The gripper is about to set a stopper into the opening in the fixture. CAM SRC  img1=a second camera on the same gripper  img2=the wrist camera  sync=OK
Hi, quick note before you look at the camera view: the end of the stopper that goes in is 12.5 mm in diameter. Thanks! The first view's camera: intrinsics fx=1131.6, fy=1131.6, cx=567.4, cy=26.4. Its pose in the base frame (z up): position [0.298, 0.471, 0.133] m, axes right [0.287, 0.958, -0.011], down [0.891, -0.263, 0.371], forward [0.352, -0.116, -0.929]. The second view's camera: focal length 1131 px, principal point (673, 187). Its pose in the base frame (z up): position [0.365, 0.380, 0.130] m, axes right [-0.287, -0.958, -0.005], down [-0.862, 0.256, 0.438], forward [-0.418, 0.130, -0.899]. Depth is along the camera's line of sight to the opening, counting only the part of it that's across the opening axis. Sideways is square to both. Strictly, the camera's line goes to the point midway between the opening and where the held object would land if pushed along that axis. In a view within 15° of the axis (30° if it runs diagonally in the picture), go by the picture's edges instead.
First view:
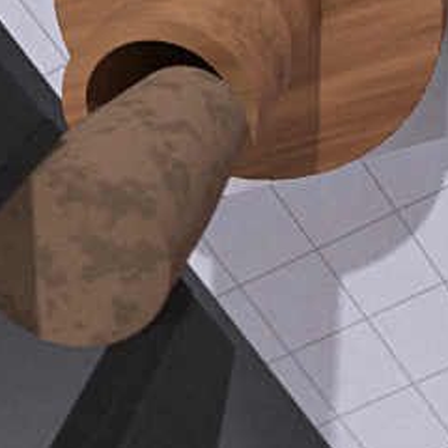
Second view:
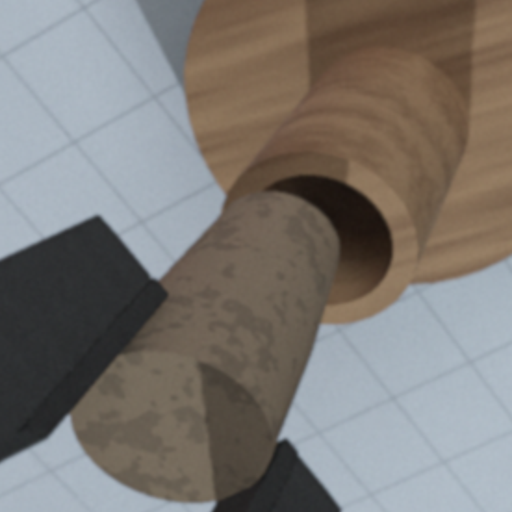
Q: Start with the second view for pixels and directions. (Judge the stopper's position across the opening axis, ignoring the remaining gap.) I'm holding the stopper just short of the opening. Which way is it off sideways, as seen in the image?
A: Left.
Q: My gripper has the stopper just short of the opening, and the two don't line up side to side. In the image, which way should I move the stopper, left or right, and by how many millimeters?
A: Right, 2.7 mm
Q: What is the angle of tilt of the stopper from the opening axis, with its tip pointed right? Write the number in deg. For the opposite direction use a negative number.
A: -2.2
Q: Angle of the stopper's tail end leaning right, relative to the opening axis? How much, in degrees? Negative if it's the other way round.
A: 2.2
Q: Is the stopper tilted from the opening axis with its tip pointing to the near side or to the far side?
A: near side
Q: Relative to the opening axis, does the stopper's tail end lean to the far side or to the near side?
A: far side
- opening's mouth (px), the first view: (159, 107)
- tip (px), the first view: (187, 122)
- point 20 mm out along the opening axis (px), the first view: (62, 231)
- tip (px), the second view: (278, 244)
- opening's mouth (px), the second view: (319, 241)
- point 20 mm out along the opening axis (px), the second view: (237, 378)
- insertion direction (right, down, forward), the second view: [0.00, -0.44, 0.90]
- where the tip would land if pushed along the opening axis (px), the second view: (284, 235)
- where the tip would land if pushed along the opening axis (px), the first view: (193, 114)
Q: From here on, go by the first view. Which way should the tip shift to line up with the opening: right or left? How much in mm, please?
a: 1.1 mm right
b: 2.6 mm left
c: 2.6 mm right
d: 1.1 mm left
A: b
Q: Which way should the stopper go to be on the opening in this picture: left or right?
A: left
